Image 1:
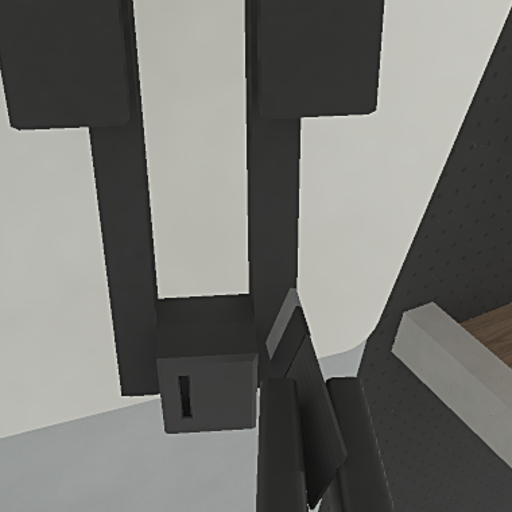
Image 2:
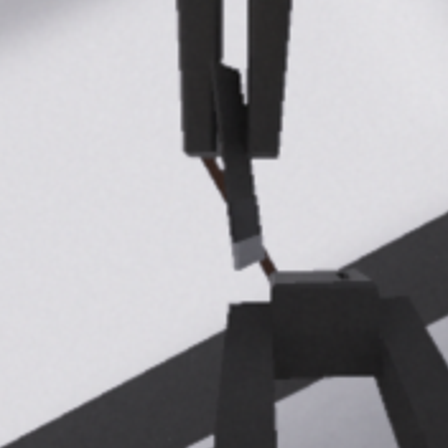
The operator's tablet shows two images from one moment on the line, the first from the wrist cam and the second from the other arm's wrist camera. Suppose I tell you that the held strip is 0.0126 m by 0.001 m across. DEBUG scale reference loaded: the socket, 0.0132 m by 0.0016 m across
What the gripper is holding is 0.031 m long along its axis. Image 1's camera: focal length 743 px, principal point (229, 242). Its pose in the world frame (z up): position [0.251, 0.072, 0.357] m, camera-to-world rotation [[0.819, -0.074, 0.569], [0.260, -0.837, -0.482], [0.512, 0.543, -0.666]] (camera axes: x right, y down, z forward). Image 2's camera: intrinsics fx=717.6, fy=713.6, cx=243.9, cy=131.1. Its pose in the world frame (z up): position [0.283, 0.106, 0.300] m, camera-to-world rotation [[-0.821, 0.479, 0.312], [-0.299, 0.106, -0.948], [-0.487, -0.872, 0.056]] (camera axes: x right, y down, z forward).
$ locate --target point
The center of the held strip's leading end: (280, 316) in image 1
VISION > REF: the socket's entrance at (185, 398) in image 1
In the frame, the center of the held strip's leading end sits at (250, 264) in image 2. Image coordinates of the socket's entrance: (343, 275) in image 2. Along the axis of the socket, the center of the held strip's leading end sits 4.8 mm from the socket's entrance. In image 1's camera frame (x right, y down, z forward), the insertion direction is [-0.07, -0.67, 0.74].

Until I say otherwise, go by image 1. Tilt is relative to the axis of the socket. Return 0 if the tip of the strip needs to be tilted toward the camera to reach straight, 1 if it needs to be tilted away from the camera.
0
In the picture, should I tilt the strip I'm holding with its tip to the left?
No
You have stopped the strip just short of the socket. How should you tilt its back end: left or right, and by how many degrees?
Left, 5°
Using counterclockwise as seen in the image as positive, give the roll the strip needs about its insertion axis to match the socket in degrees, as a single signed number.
17
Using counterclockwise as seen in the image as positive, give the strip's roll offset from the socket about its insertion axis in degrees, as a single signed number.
-17
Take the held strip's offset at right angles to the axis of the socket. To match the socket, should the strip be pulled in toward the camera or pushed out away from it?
Pushed out
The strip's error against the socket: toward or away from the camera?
Toward
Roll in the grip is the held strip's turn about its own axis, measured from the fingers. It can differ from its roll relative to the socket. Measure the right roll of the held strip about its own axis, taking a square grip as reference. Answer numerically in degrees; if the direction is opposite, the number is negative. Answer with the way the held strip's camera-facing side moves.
17
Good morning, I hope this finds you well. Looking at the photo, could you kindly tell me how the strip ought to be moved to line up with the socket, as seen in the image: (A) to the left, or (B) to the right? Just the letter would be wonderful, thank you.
A
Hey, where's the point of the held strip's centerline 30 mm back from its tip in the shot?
(327, 479)
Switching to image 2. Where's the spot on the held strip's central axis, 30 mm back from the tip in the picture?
(226, 69)
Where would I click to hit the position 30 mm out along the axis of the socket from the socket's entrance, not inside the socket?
(335, 116)
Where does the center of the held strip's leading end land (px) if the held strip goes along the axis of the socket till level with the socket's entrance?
(251, 297)
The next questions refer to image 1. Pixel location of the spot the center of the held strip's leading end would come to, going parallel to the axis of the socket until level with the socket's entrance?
(277, 294)
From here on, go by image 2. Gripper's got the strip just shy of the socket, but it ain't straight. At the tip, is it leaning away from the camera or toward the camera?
Away
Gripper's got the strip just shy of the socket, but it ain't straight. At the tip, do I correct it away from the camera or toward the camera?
Toward
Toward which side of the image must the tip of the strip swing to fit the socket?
Left
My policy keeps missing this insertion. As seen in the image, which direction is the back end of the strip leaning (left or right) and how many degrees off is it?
Left, 5 degrees
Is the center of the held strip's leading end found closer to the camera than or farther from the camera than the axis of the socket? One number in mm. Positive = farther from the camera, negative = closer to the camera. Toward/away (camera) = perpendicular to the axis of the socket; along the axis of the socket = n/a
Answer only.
-28
